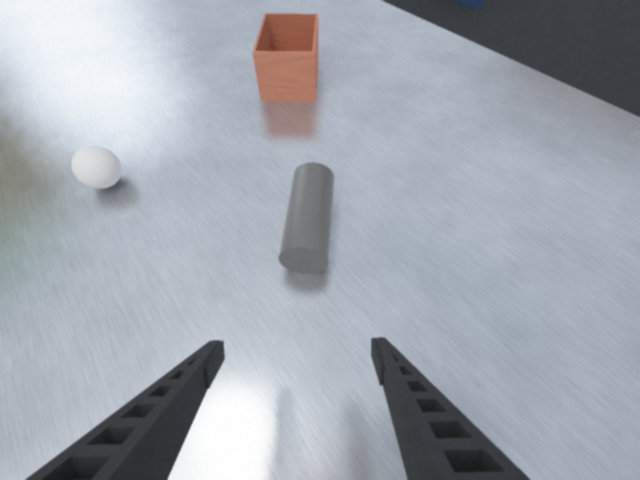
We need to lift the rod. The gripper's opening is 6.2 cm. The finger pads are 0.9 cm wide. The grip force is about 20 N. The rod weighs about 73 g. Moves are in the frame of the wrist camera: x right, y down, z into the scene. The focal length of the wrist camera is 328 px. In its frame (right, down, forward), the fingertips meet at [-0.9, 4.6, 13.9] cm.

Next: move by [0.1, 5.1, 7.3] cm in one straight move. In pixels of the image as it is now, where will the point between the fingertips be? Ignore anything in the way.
[306, 389]

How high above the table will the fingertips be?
-1.2 cm

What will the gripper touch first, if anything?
The table

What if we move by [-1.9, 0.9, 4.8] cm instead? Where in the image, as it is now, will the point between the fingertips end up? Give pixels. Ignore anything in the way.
[270, 335]

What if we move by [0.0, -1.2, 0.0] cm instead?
[297, 320]
